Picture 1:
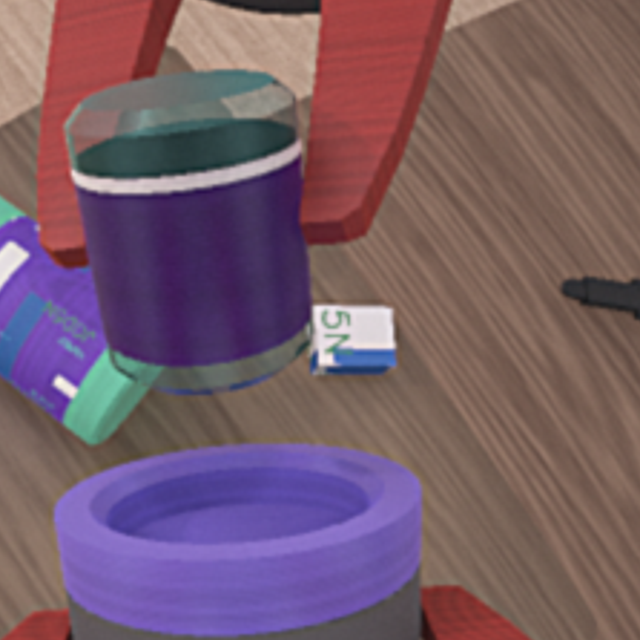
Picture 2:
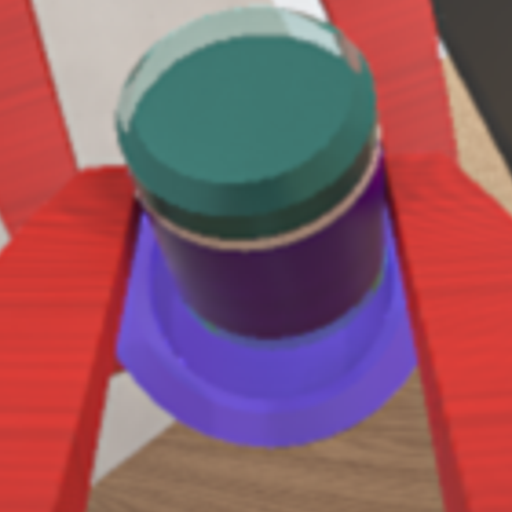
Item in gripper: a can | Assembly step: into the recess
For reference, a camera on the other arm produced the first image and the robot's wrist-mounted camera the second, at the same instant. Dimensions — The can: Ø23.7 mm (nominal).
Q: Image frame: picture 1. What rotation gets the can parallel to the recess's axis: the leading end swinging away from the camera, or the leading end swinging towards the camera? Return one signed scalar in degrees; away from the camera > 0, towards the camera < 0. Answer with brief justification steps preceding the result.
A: If it were straight, the can would be seen about 82° from end-on
It's seen about 63° from end-on
Its tail end leans 82 - 63 = 19° towards the camera, so its leading end points away from the camera
Final answer: -19
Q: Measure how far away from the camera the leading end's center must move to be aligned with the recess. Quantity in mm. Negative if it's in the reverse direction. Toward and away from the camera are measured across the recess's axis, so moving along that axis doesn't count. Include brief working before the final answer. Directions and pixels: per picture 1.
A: Leading end at (212, 351), recess at (236, 490)
Gap along the axis ≈ 16.4 mm
Pushed straight in, it lands at (223, 486)
Its miss has a component of 4.7 px away from the camera
Scale that way ≈ 2.49 px/mm
Offset = 4.7 / 2.49 = 1.9 mm
Final answer: -1.9
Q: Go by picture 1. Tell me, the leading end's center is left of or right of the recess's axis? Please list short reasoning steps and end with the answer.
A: Leading end at (212, 351), recess at (236, 490)
Gap along the axis ≈ 16.4 mm
Pushed straight in, it lands at (223, 486)
Its miss has a component of 13.3 px left
Scale that way ≈ 8.39 px/mm
Offset = 13.3 / 8.39 = 1.6 mm
Final answer: Left
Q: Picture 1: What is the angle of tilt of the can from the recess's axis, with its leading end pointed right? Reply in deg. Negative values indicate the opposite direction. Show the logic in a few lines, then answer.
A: Leading end at (212, 351)
30 mm back along its center line: (177, 94)
If it were straight, that would be at (193, 91)
The difference has a component of 13.7 px left
At about 9.41 px/mm, that's 13.7 / 9.41 = 1.5 mm
Its tail end leans asin(1.5 / 30) = 3° that way, so its leading end points right
Final answer: 3
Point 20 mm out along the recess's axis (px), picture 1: (224, 320)
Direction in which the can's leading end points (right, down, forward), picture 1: [0.11, 0.78, 0.62]
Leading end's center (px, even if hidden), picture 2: (281, 260)
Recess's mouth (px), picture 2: (269, 274)
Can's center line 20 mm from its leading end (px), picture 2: (257, 158)
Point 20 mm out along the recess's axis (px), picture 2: (259, 244)
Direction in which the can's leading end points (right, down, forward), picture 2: [0.13, 0.65, 0.74]
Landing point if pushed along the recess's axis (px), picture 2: (286, 283)
